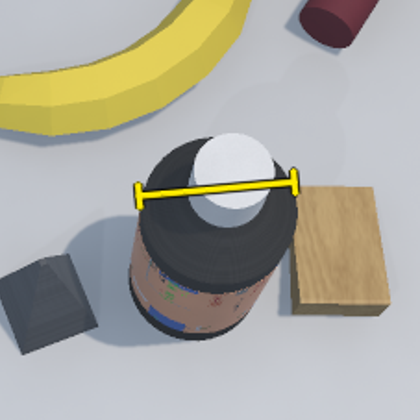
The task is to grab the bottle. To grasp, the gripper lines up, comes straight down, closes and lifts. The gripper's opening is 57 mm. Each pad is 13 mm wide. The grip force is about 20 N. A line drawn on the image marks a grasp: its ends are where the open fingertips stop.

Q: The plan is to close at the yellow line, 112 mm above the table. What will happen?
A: It's held firmly, and lifts cleanly.
